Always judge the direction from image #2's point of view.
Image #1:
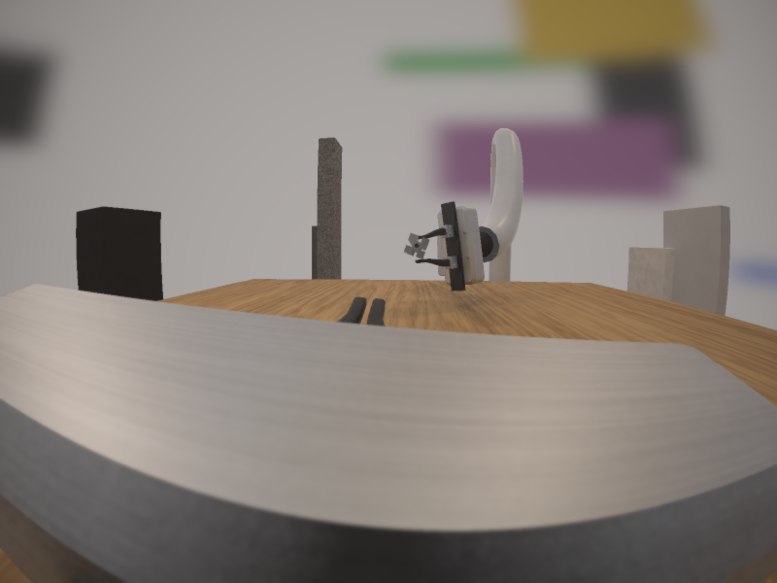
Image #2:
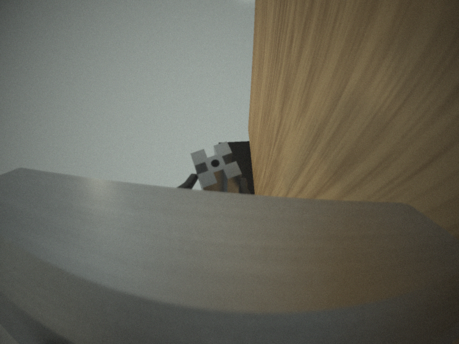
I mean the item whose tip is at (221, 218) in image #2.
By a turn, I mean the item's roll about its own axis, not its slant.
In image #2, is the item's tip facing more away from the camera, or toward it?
Away
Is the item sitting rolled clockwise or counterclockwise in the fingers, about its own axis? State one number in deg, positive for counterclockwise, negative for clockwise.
27
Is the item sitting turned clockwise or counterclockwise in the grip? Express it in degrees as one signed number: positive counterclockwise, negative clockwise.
27
